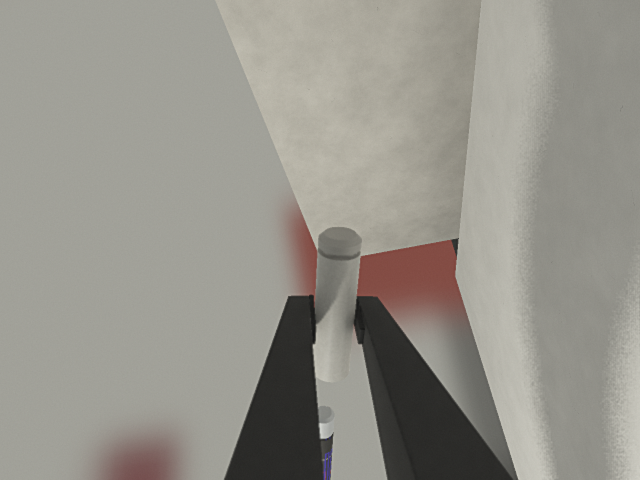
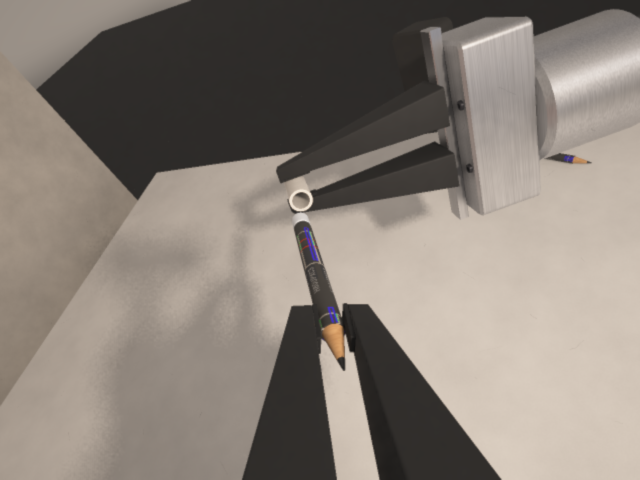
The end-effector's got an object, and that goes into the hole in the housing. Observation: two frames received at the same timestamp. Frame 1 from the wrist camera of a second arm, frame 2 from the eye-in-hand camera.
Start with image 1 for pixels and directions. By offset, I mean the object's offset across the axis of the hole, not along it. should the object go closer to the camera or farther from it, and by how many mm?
closer to the camera, 3 mm
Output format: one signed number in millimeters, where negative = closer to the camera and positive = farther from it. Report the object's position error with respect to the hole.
3
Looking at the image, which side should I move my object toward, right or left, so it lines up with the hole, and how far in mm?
Right, 1 mm
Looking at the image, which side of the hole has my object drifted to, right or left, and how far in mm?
Left, 1 mm
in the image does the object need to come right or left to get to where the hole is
right
